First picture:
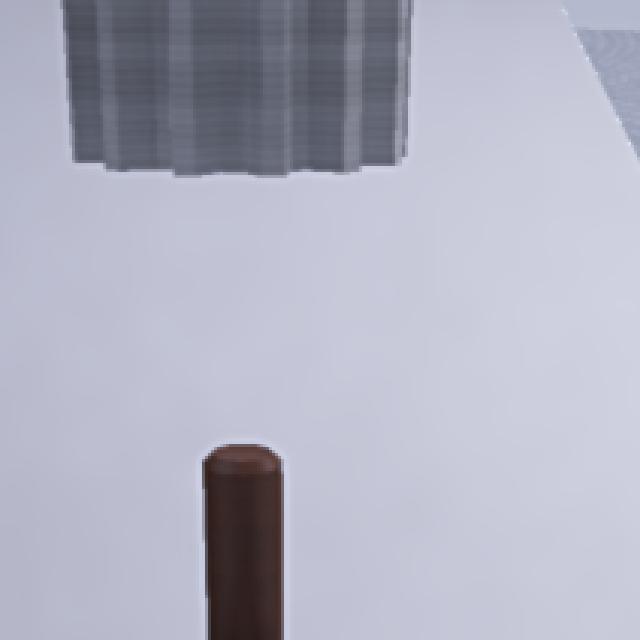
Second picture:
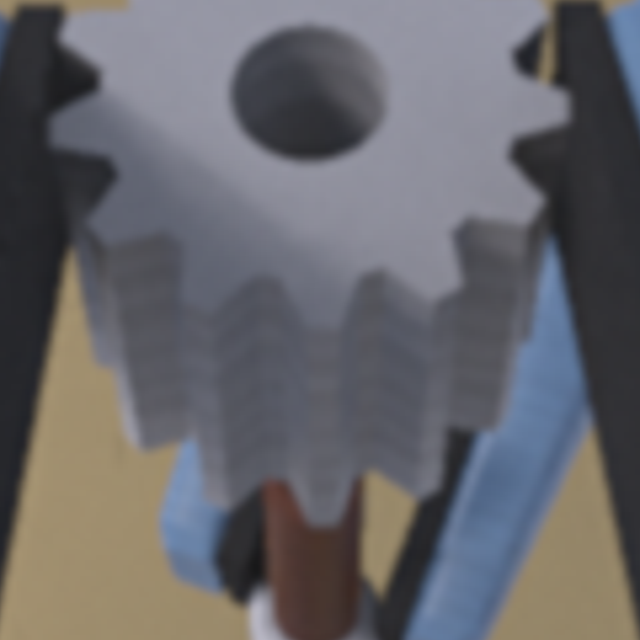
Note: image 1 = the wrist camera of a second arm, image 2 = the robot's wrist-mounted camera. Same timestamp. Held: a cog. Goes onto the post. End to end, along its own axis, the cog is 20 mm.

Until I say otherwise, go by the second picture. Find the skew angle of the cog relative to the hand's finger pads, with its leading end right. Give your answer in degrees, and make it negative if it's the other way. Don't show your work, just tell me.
0
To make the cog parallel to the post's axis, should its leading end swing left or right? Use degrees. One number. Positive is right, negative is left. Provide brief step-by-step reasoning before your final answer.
Leading end at (312, 318)
20 mm back along its center line: (309, 99)
If it were straight, that would be at (309, 99)
The difference has a component of 0.3 px right
At about 25.41 px/mm, that's 0.3 / 25.41 = 0.0 mm
Its back end leans asin(0.0 / 20) = 0° that way
=> 0
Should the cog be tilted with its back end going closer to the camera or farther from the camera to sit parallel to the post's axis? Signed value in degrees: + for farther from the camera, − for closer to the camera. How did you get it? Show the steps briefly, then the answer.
If it were straight, the cog would be seen about 25° from end-on
It's seen about 26° from end-on
Its back end leans 26 - 25 = 1° farther from the camera, so its leading end points closer to the camera
=> -1
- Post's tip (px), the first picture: (242, 452)
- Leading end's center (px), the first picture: (239, 156)
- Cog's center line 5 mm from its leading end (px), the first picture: (238, 67)
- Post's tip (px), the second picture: (314, 472)
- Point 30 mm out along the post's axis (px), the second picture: (311, 207)
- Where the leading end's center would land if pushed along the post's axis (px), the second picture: (314, 469)
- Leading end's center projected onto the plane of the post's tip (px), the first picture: (243, 452)
